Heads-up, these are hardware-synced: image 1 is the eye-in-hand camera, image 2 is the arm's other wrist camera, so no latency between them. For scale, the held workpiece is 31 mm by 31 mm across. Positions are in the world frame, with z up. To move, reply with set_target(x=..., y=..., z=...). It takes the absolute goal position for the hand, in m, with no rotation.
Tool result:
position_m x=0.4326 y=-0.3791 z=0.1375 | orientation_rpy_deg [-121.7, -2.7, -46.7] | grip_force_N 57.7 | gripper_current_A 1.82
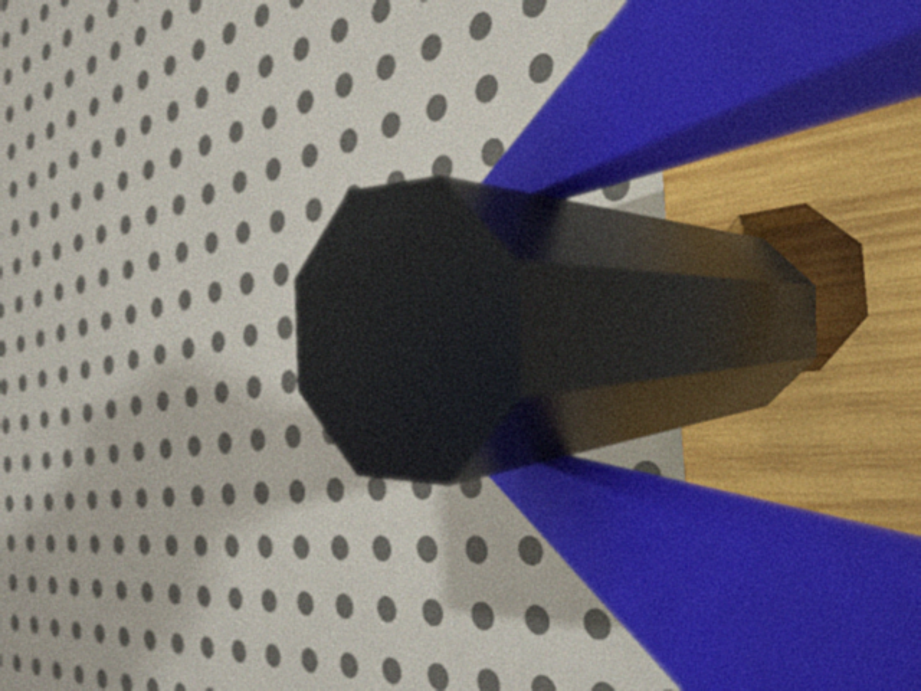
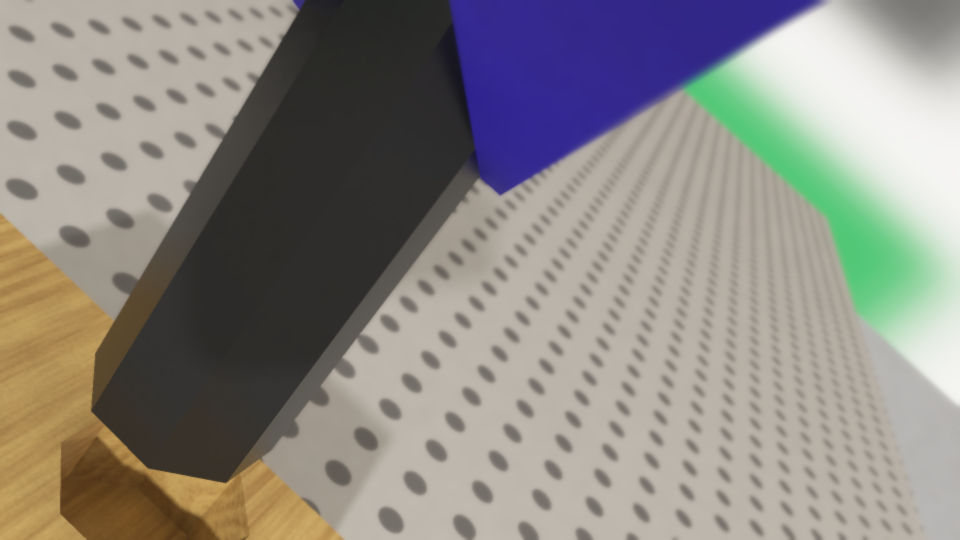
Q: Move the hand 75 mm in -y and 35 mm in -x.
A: set_target(x=0.3976, y=-0.4541, z=0.1375)
